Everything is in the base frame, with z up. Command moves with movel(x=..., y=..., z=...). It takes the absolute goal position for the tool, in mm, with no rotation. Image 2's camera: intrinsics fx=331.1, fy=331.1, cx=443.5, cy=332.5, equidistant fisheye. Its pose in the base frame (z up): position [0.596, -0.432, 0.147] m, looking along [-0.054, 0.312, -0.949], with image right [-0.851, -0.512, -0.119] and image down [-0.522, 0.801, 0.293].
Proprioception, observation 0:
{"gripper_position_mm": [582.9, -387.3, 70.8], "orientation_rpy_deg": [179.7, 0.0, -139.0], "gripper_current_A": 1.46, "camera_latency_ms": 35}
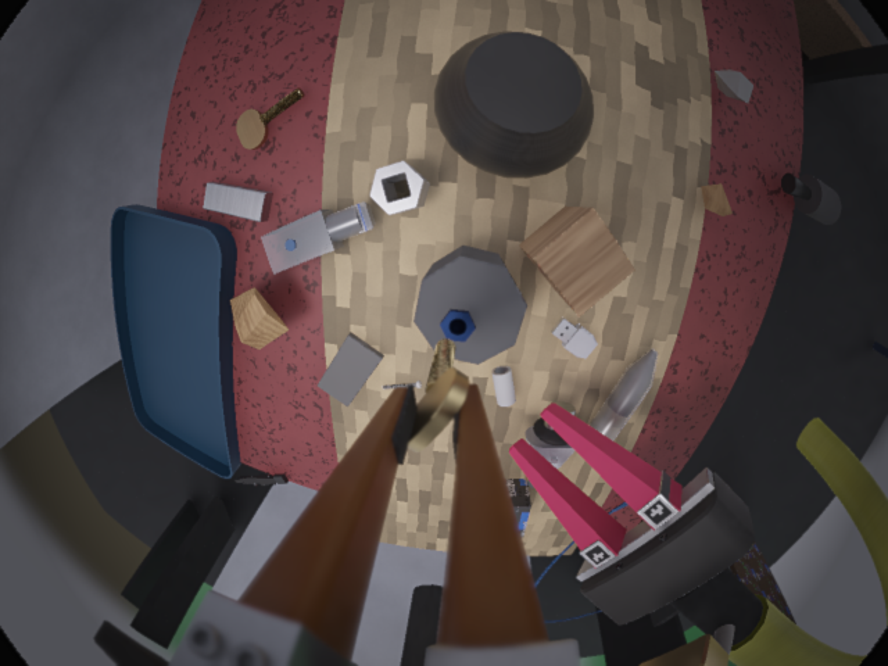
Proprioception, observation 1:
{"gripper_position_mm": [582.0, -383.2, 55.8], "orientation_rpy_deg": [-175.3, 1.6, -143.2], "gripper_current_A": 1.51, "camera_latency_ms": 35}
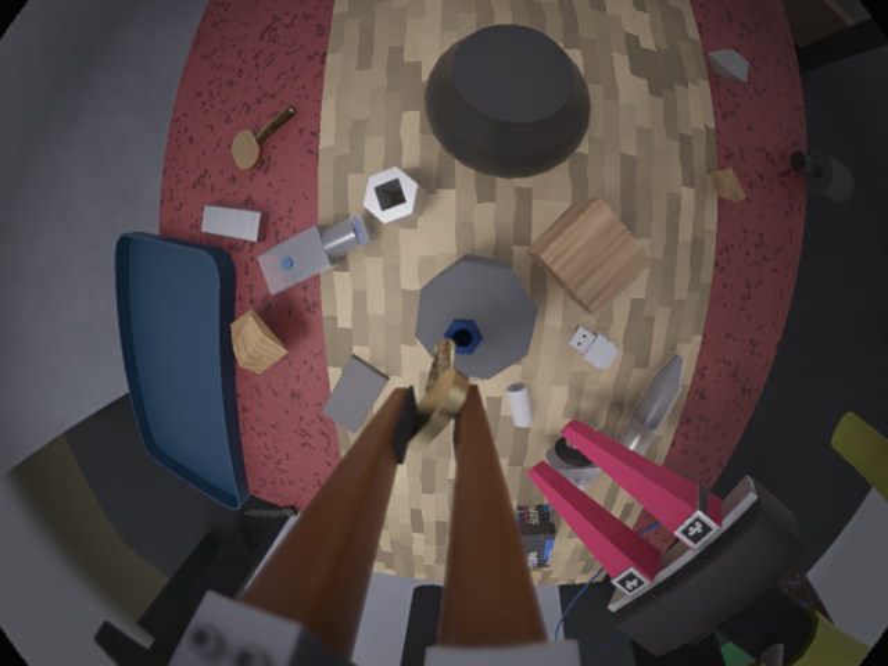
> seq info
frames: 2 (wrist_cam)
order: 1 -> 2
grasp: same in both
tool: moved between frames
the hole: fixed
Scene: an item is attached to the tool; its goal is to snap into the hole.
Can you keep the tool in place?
movel(x=582.0, y=-383.2, z=55.8)
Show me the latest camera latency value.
35 ms
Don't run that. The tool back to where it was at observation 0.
movel(x=582.9, y=-387.3, z=70.8)
